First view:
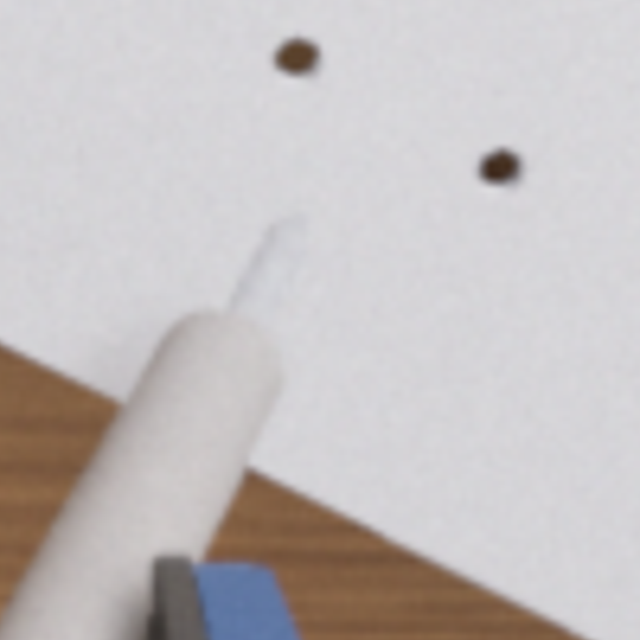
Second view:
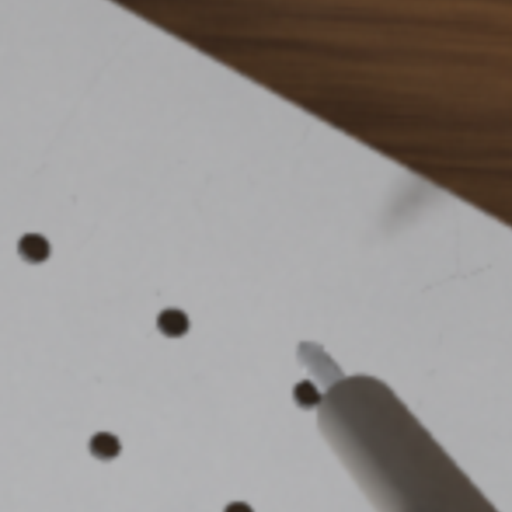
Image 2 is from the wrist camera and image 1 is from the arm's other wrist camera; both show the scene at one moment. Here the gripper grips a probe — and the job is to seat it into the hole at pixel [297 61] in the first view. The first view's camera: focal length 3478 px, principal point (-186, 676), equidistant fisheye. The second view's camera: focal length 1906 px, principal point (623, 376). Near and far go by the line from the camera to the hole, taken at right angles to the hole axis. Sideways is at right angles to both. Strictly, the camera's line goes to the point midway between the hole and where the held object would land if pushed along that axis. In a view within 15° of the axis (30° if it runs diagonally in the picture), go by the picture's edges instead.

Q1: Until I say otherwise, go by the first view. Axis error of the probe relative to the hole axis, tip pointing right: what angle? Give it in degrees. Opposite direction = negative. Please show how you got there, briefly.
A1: Tip at (303, 212)
50 mm back along its center line: (87, 617)
If it were straight, that would be at (434, 634)
The difference has a component of 325.6 px left
At about 21.17 px/mm, that's 325.6 / 21.17 = 15.4 mm
Its rear end leans asin(15.4 / 50) = 18° that way, so its tip points right
Answer: 18

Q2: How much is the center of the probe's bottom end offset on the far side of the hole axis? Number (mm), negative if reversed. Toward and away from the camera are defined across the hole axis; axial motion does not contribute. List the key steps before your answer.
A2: The first view: tip at (303, 212), hole at (297, 61)
The second view: tip at (301, 343), hole at (308, 395)
Let g be the gap along the axis, d the offset away from the first view's camera, and s the offset to the right in the first view
s ≈ -2.6 mm
In the first view it looks 8.6 mm out along the axis: 0.37 g + 0.93 d + 0.02 s = 8.6
In the second view it looks -4.5 mm out along the axis: 0.34 g - 0.74 d + 0.59 s = -4.5
Solving: g = 6.2 mm, d = 6.8 mm
Answer: 6.8

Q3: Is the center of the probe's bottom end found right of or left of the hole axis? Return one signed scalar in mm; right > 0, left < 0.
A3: -2.6
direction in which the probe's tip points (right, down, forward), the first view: [0.32, -0.50, 0.81]
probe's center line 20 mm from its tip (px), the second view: (351, 407)
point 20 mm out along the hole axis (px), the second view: (283, 466)
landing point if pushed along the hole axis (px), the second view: (308, 324)
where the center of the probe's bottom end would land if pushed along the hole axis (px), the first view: (290, 173)

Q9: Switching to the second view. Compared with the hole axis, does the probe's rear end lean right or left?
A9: right

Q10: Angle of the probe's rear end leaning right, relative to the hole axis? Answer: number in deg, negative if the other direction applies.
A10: 18
